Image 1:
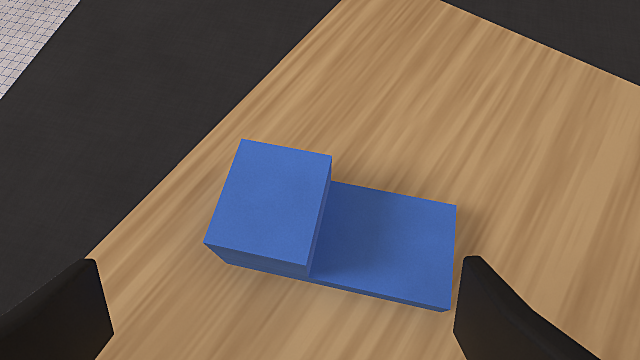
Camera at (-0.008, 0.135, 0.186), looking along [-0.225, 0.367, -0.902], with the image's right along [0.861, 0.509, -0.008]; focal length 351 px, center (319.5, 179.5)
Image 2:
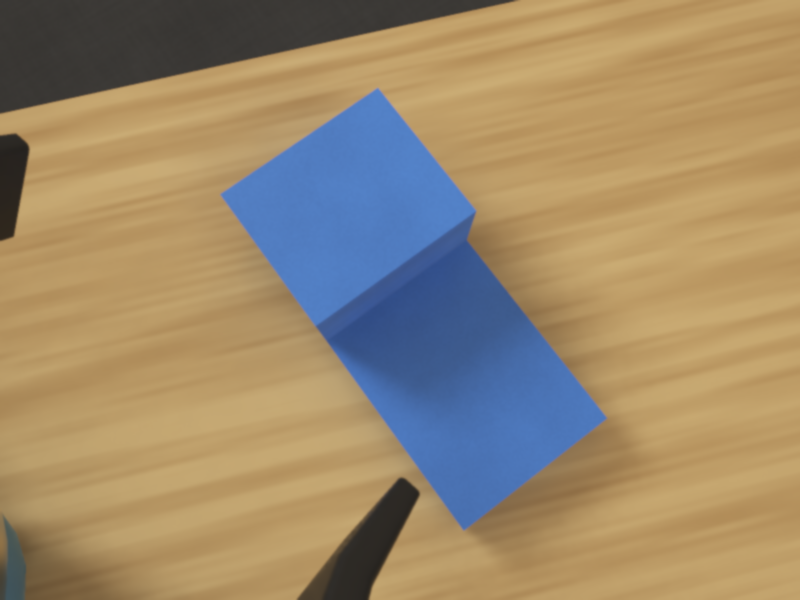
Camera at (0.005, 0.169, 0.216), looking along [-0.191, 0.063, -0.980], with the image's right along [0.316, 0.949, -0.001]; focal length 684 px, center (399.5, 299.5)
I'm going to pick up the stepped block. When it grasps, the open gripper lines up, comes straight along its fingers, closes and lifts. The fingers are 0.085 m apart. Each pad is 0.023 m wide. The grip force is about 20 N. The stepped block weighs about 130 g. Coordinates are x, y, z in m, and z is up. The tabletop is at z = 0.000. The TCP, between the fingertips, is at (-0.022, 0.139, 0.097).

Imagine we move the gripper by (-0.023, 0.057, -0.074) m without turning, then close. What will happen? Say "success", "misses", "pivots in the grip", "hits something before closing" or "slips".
hits something before closing
